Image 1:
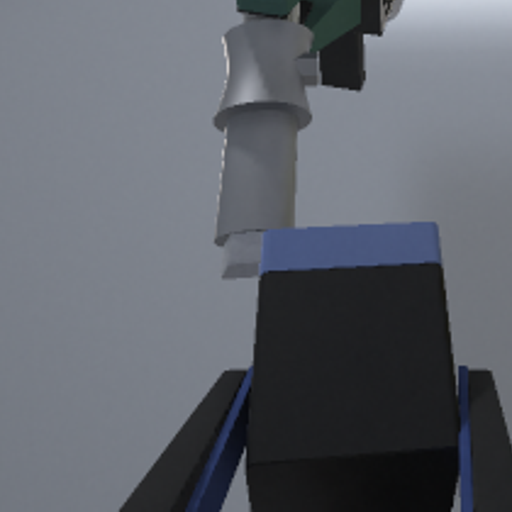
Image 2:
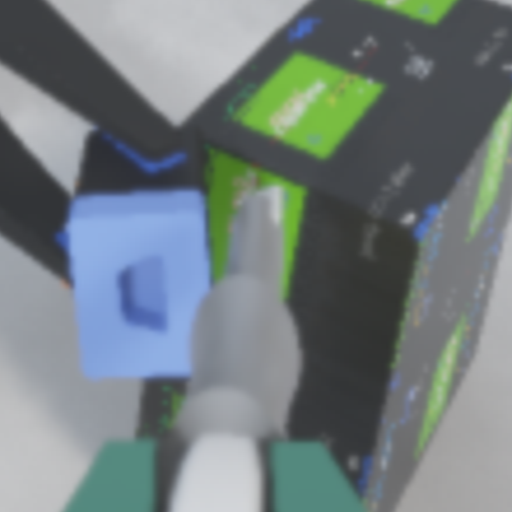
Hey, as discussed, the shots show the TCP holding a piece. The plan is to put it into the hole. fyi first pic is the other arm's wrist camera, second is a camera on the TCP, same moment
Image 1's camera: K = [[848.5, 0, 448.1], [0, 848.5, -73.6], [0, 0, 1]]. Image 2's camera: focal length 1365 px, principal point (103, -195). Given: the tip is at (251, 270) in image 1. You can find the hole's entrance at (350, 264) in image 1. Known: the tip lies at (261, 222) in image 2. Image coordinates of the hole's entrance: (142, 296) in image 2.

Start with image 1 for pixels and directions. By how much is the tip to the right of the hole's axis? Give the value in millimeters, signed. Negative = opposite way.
-15
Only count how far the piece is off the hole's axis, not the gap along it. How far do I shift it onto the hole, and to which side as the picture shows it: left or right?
15 mm to the right
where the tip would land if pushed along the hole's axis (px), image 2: (257, 184)
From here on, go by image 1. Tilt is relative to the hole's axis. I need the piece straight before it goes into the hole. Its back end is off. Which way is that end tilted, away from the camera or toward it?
Toward the camera.
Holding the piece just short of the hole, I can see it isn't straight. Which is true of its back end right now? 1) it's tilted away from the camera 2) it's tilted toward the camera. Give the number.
2
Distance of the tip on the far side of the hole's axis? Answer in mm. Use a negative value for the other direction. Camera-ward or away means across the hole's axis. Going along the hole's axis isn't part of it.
18
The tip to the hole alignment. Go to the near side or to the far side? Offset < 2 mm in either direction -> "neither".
near side
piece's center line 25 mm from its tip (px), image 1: (261, 141)
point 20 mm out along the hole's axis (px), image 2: (136, 380)
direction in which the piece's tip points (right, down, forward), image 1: [0.10, 0.67, -0.73]
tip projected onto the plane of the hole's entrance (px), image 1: (246, 334)
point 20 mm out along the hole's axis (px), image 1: (348, 155)
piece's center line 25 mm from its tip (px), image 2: (246, 329)
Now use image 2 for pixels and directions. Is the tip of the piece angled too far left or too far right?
Too far right
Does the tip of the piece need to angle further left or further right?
Further left
